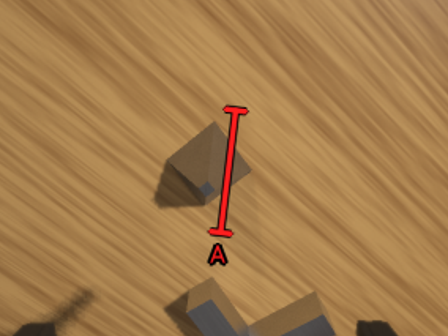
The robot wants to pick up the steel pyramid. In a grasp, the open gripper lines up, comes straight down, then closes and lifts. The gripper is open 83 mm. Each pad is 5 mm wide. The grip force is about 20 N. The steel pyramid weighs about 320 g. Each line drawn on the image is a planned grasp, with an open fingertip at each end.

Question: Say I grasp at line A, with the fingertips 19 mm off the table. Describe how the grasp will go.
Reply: It slips out as the fingers close.
